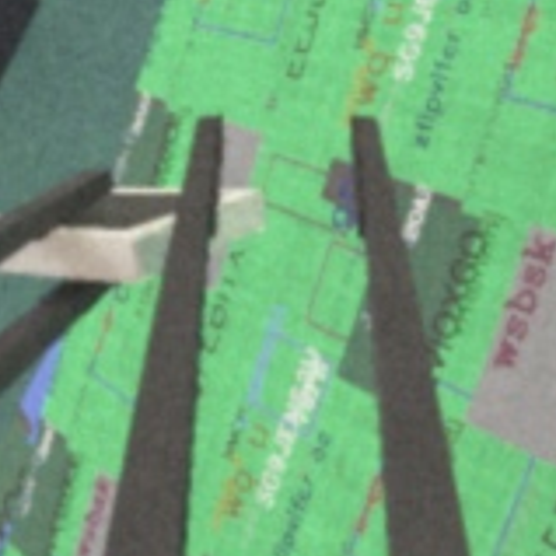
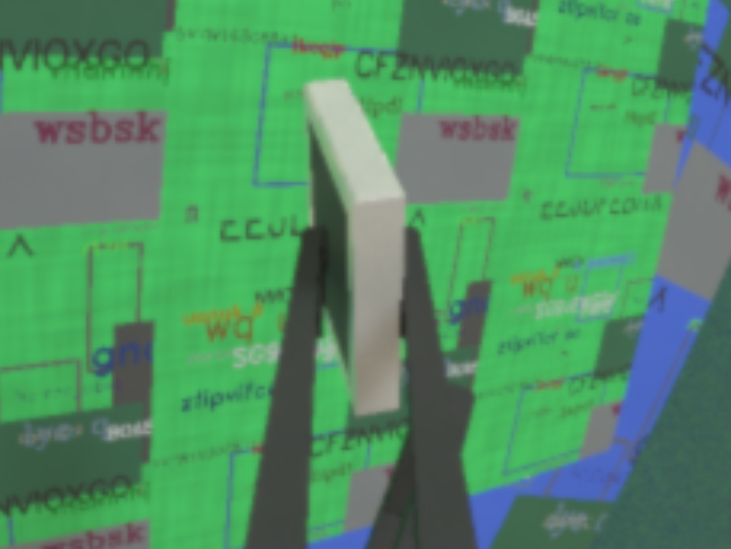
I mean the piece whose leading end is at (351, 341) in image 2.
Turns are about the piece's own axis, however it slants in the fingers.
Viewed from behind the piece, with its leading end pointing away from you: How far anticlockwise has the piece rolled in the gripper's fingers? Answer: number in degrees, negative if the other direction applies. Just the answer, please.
+13
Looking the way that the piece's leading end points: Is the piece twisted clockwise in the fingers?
no
